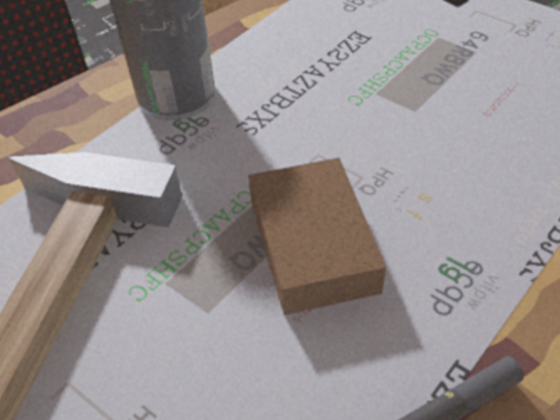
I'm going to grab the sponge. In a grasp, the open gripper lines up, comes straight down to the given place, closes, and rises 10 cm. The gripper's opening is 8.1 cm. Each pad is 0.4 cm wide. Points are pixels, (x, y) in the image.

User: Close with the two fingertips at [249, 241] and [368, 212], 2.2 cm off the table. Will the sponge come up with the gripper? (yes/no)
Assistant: yes
